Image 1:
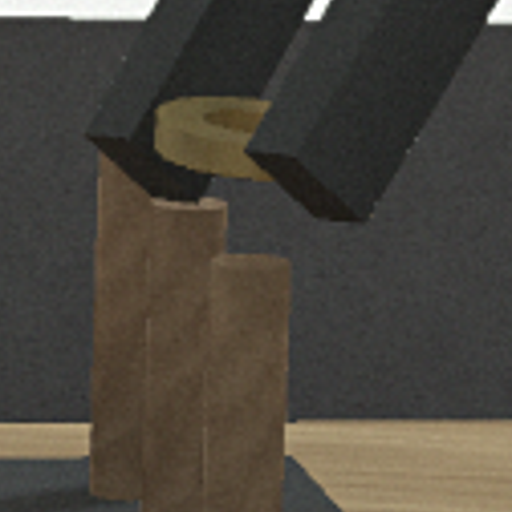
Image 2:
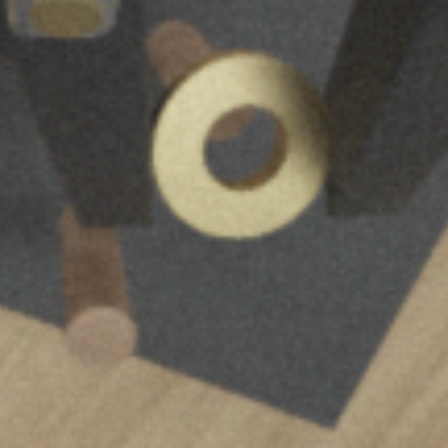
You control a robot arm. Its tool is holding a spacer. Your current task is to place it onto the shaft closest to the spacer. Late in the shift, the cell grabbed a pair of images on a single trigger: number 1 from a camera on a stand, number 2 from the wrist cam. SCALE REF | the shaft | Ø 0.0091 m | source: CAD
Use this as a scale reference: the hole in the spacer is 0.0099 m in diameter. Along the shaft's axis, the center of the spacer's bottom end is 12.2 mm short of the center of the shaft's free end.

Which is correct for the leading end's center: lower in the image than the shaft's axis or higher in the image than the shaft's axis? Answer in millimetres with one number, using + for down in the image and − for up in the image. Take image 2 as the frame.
1.3
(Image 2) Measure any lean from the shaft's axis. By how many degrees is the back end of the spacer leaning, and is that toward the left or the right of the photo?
6°, toward the right.
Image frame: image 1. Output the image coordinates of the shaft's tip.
[250, 261]
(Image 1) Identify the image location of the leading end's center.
[243, 156]
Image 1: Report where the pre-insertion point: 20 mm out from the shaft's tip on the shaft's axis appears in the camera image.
[256, 87]
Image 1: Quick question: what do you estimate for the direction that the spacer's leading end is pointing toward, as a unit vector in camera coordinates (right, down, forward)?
[-0.08, 0.98, 0.19]
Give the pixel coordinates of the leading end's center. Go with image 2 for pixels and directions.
[234, 139]
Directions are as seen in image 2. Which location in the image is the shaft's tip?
[219, 104]
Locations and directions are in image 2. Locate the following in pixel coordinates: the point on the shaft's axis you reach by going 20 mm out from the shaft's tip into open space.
[252, 146]
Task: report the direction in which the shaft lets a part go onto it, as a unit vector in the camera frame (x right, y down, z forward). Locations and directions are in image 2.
[-0.18, -0.25, 0.95]
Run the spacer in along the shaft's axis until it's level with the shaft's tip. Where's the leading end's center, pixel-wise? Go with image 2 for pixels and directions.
[216, 114]
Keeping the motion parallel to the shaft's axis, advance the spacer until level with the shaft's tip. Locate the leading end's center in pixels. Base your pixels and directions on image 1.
[240, 261]
